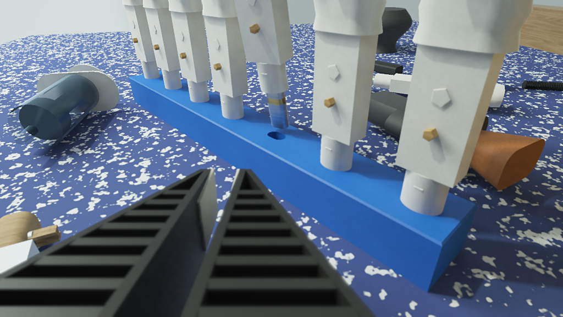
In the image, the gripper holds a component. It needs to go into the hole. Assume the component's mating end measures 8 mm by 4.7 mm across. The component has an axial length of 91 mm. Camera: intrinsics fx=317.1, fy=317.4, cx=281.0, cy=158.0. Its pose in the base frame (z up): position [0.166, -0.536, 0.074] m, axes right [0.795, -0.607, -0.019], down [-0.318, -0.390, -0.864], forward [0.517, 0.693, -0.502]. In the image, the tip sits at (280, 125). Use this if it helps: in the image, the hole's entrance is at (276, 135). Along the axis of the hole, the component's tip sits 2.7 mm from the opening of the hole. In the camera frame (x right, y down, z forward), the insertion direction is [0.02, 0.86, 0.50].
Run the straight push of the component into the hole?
Not yet. Tilt the component's tail end 7° to the right and 5° away from the viewer, pivoting on its tip. Roll it 12° clockwise, as seen from its tail end. Shift the component 2 mm to the left and 4 mm toward the viewer. Then push it straight in.
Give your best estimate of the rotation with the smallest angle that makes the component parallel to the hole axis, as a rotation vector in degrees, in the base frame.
[0, 9, 0]
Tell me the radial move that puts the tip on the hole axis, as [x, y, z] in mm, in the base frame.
[-3.8, -2.1, 0.0]
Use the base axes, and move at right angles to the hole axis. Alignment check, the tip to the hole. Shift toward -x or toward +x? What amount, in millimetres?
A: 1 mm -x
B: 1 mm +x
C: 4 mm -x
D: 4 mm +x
C
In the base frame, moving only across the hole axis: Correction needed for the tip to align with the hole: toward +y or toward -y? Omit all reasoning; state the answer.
-y
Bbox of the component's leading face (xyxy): [272, 121, 289, 128]
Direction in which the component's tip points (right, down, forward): [0.14, 0.81, 0.58]
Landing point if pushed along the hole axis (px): (280, 131)
